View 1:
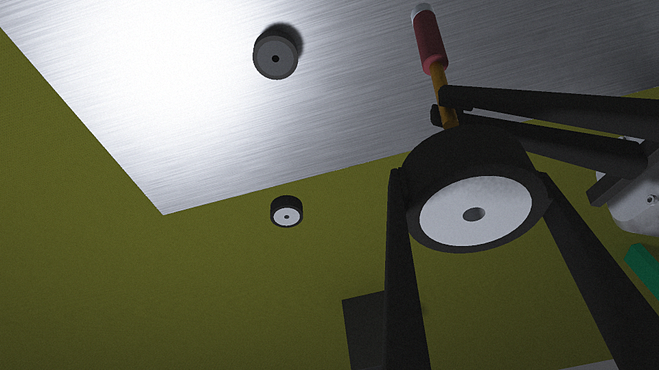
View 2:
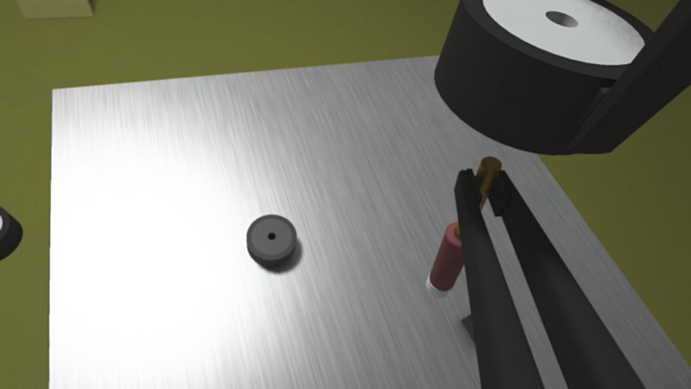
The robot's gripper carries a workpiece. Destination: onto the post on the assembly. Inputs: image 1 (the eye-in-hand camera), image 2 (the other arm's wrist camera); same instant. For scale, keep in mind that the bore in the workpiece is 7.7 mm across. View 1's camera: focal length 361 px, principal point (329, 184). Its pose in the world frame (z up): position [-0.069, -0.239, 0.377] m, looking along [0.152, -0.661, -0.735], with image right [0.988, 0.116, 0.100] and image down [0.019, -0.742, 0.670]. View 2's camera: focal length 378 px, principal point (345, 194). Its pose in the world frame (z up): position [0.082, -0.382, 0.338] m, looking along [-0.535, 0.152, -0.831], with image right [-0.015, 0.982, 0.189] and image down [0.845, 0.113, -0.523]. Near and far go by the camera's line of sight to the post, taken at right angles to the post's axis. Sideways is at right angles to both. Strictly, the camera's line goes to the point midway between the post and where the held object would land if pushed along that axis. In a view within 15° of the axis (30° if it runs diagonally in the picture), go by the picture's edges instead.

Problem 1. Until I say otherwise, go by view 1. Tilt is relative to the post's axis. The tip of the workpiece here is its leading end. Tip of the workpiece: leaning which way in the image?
Left
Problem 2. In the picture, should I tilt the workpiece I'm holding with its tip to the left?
No
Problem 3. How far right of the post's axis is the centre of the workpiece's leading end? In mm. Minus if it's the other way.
-1.2
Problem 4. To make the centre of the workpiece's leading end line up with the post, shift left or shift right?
Right
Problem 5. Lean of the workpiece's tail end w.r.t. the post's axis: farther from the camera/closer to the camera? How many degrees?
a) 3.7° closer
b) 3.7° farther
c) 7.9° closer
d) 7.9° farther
c
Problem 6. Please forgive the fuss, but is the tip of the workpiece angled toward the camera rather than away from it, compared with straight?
No
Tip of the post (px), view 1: (451, 126)
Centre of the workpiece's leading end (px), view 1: (459, 172)
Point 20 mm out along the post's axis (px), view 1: (460, 161)
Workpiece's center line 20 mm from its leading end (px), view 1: (472, 211)
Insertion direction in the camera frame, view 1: [0.02, -0.80, 0.60]
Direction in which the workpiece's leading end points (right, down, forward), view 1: [0.03, -0.70, 0.71]
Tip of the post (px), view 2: (492, 162)
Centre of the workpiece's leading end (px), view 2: (516, 96)
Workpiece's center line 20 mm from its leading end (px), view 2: (557, 25)
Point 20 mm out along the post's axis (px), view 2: (513, 113)
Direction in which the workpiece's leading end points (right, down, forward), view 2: [-0.13, 0.63, 0.77]
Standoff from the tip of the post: 25.3 mm
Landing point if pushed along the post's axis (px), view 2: (490, 159)
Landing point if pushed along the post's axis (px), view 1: (448, 127)
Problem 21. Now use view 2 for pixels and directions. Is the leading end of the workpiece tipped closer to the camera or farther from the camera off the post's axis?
Closer
